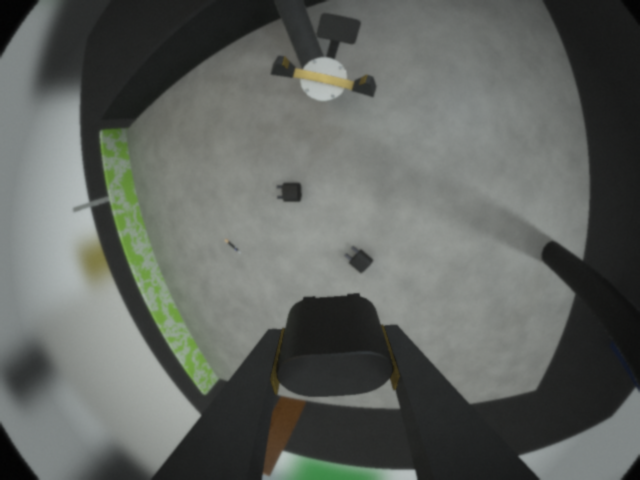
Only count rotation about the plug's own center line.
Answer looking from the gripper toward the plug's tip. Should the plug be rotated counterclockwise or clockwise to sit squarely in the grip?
Clockwise
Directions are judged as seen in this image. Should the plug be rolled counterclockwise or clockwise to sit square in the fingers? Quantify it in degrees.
3 degrees clockwise
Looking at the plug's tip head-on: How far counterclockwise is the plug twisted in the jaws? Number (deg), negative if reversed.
-3
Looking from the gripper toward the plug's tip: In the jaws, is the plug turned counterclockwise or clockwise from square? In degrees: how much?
3 degrees counterclockwise
